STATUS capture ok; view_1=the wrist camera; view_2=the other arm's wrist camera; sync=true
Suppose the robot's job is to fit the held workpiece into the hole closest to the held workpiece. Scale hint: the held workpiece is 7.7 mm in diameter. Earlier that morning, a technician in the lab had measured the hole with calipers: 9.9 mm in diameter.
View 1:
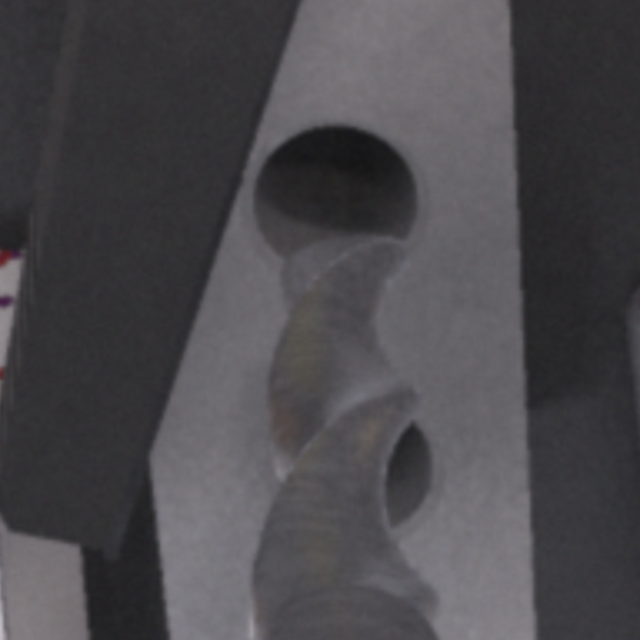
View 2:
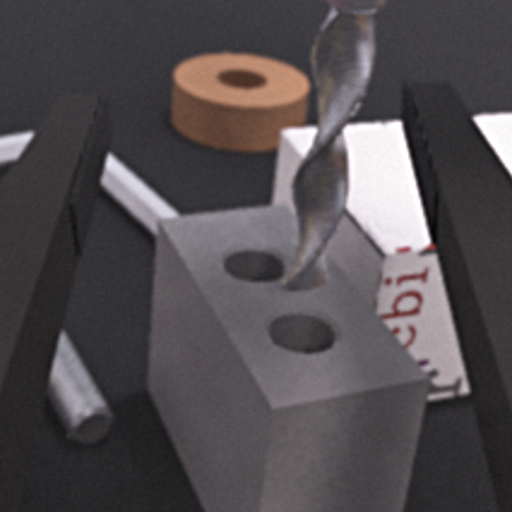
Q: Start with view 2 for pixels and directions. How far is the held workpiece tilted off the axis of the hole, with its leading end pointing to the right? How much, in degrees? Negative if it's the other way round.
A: -2
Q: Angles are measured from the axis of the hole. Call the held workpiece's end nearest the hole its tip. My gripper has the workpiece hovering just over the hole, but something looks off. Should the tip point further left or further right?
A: Further right.
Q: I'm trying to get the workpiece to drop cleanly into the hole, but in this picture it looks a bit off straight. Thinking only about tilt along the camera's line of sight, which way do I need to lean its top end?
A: Away from the camera
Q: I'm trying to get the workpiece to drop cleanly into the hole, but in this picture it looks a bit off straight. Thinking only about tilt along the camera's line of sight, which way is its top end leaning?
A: Toward the camera
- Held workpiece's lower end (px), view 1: x=346, y=265
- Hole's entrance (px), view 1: x=335, y=206
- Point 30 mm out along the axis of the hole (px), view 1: x=330, y=463
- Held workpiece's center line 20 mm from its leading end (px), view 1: x=346, y=417
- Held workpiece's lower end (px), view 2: x=304, y=282
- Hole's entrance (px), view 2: x=302, y=329
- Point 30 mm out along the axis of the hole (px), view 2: x=328, y=141
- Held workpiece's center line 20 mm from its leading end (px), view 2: x=325, y=160
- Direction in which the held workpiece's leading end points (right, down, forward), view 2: [-0.13, 0.86, 0.49]
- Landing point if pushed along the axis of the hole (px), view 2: x=297, y=329
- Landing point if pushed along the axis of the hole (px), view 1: x=347, y=207
